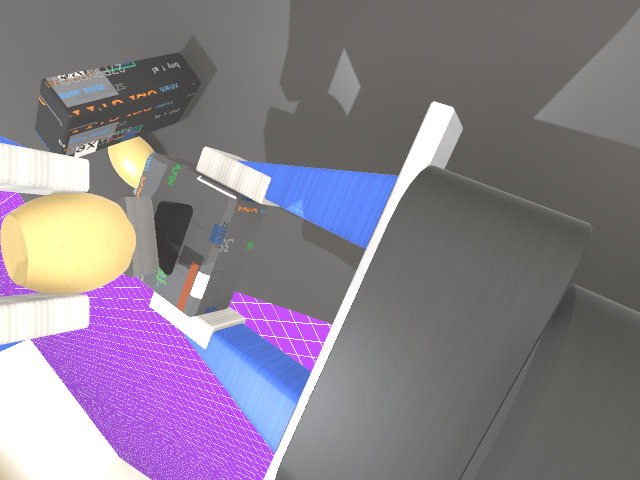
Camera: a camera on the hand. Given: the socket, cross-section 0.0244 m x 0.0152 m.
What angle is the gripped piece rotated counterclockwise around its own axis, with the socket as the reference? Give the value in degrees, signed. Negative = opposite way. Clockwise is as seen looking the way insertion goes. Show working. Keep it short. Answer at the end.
Across its leading end, its midline runs from (138, 200) to (145, 268)
Matched to the socket, that would run from (148, 202) to (135, 264)
So it's rolled about 25° counterclockwise
Answer: +25

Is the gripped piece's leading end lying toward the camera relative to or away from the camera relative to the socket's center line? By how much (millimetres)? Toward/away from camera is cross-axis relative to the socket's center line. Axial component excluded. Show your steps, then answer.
Leading end at (141, 234), socket at (166, 233)
Gap along the axis ≈ 5.4 mm
Pushed straight in, it lands at (155, 234)
Its miss has a component of 10.8 px away from the camera
Scale that way ≈ 2.19 px/mm
Offset = 10.8 / 2.19 = 4.9 mm
Answer: 4.9 mm away

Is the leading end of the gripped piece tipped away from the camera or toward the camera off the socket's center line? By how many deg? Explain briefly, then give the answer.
If it were straight, the gripped piece would be seen about 51° from end-on
It's seen about 54° from end-on
Its tail end leans 54 - 51 = 3° away from the camera, so its leading end points toward the camera
Answer: 3° toward

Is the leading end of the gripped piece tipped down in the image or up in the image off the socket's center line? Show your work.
Leading end at (141, 234)
30 mm back along its center line: (36, 247)
If it were straight, that would be at (38, 232)
The difference has a component of 15.2 px down in the image
At about 4.01 px/mm, that's 15.2 / 4.01 = 3.8 mm
Its tail end leans asin(3.8 / 30) = 7° that way, so its leading end points up in the image
Answer: Up

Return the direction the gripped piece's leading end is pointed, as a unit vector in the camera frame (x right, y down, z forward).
[0.50, -0.12, 0.86]

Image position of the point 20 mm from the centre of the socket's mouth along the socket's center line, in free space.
(109, 232)

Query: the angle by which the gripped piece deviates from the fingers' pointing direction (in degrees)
8

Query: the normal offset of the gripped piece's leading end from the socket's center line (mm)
5.0
